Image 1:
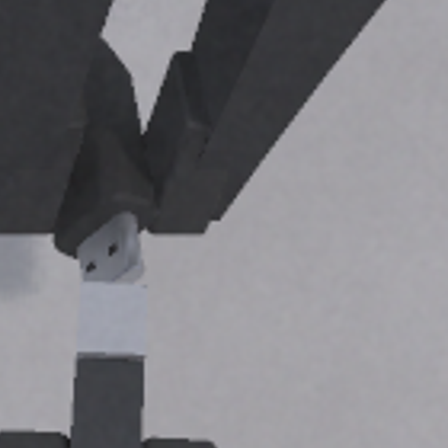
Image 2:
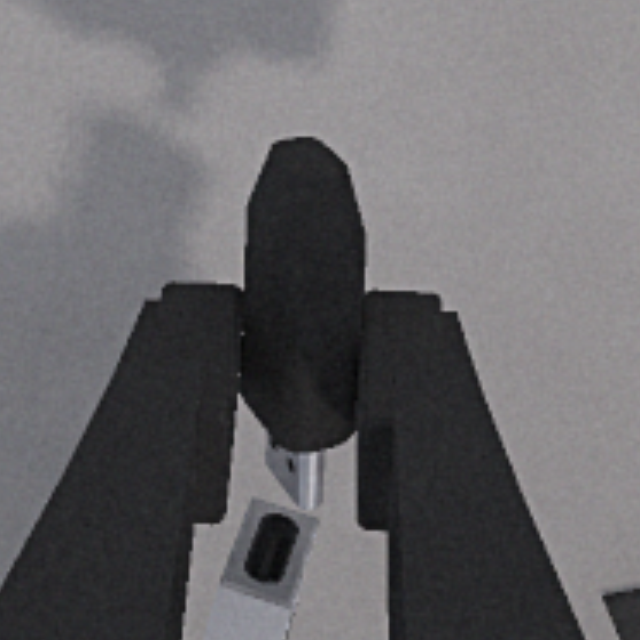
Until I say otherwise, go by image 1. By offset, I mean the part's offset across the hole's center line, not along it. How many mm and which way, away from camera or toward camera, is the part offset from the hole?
2.8 mm away from the camera.

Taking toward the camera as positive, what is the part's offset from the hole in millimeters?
-2.8 mm

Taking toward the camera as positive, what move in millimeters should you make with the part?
2.8 mm

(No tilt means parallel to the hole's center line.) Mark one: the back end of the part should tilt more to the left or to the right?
right

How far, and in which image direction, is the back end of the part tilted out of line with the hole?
10.8° to the left
